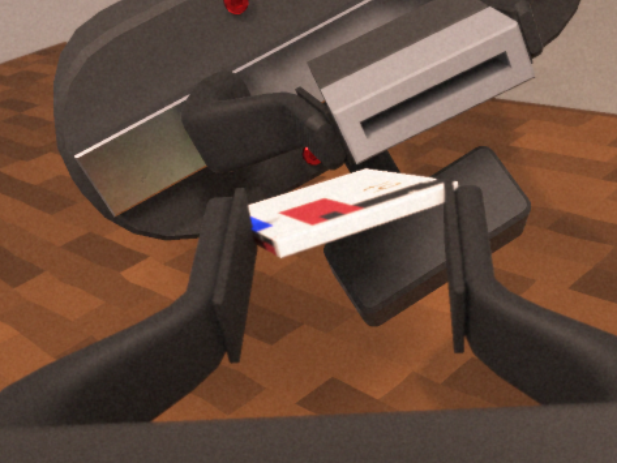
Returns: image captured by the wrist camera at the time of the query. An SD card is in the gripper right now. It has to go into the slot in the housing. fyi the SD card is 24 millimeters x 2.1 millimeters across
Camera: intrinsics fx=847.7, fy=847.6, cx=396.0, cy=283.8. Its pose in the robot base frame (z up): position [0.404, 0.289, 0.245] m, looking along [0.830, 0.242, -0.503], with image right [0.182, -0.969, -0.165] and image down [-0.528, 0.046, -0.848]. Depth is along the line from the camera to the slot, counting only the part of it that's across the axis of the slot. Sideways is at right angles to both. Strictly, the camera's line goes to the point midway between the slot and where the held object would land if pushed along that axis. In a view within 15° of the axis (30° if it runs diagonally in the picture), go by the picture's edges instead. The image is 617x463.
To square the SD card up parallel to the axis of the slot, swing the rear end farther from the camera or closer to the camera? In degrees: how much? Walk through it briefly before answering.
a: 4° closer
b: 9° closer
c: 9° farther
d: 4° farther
Leading end at (296, 197)
30 mm back along its center line: (366, 217)
If it were straight, that would be at (323, 287)
The difference has a component of 33.2 px closer to the camera
At about 7.32 px/mm, that's 33.2 / 7.32 = 4.5 mm
Its rear end leans asin(4.5 / 30) = 9° that way, so its leading end points farther from the camera
=> c

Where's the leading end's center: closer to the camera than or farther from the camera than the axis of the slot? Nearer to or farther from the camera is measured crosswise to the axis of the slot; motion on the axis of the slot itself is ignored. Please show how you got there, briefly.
Leading end at (296, 197), slot at (436, 95)
Gap along the axis ≈ 3.2 mm
Pushed straight in, it lands at (294, 189)
Its miss has a component of 10.9 px farther from the camera
Scale that way ≈ 6.08 px/mm
Offset = 10.9 / 6.08 = 1.8 mm
=> farther

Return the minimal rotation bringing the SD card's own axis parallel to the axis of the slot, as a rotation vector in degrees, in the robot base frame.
[5, -13, -14]

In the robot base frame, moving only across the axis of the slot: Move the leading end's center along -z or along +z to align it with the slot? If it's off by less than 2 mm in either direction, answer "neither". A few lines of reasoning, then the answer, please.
Move right ≈ 26.4 mm, along [0.38, -0.88, 0.30]
Move farther from the camera ≈ -1.8 mm, along [0.11, -0.28, -0.95]
z: 26.4 × 0.3 + -1.8 × -0.95 = 9.6 mm
=> +z

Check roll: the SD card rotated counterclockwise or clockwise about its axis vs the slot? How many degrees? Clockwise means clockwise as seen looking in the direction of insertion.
13° clockwise

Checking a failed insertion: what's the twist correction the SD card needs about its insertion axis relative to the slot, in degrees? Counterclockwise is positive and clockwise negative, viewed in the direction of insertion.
13°

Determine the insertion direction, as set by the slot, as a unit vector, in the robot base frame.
[0.92, 0.39, -0.01]

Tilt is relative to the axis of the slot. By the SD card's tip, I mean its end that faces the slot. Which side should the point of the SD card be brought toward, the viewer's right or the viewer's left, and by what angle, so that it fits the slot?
The viewer's right, 17°

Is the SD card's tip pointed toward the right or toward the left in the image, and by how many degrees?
Toward the left, 17°

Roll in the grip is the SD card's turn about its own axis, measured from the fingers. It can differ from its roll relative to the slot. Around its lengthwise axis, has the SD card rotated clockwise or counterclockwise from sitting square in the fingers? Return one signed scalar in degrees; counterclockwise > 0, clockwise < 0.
12

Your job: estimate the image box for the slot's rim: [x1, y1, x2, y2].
[359, 50, 512, 139]

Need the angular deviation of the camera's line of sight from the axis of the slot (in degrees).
21

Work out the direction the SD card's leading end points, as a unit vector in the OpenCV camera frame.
[-0.39, -0.17, 0.90]
